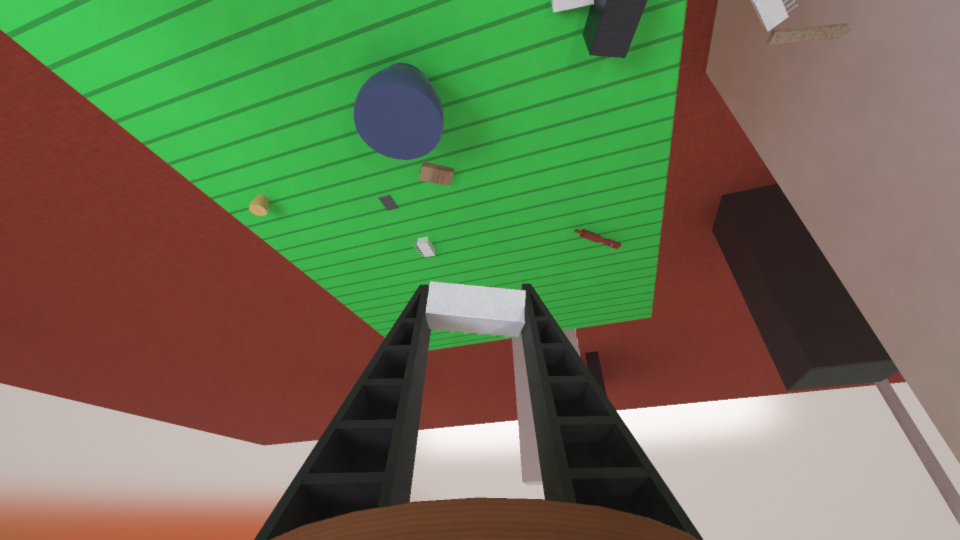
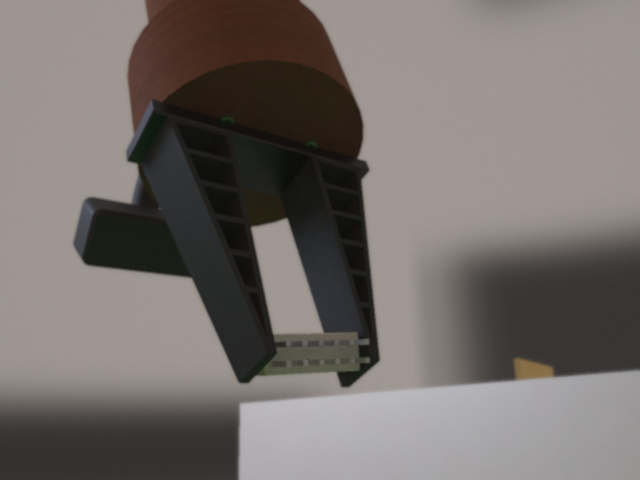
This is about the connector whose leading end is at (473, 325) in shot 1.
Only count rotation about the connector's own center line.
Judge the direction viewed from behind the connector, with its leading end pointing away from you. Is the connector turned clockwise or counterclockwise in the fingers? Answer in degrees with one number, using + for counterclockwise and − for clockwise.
-5
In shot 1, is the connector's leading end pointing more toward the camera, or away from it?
away
